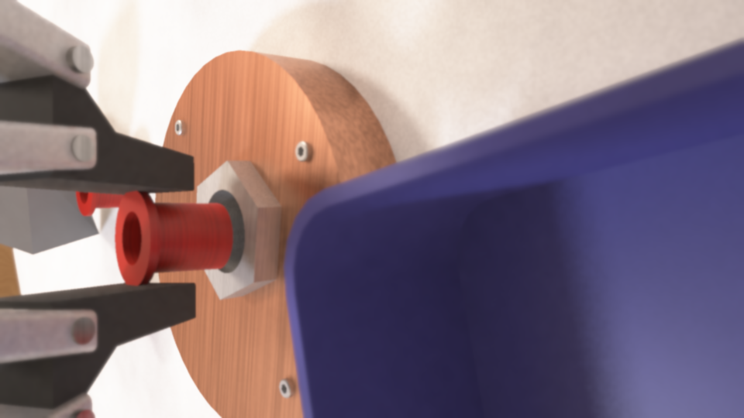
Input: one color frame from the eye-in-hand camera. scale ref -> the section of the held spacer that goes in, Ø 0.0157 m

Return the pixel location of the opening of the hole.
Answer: [223, 231]

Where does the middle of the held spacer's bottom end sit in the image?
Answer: [216, 236]

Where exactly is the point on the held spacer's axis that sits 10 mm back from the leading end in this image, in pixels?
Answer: [176, 237]

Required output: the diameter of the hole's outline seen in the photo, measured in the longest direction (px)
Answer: 84

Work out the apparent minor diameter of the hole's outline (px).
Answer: 40

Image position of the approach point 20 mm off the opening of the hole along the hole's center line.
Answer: [140, 238]

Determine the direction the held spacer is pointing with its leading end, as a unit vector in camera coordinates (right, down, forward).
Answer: [0.74, 0.01, 0.67]

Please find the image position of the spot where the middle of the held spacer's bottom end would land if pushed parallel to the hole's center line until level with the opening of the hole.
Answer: [224, 235]

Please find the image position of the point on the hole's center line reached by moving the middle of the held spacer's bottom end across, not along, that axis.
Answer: [216, 232]

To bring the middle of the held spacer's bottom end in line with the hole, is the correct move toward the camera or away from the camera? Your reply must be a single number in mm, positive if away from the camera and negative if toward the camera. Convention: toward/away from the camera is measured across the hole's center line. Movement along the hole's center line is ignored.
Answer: 0

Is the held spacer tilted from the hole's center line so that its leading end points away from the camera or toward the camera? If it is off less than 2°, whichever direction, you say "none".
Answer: none

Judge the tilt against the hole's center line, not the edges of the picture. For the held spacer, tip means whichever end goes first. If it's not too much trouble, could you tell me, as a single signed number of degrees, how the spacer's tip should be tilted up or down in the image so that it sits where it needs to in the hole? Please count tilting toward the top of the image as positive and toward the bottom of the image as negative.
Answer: +3°

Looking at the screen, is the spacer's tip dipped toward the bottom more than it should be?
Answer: Yes
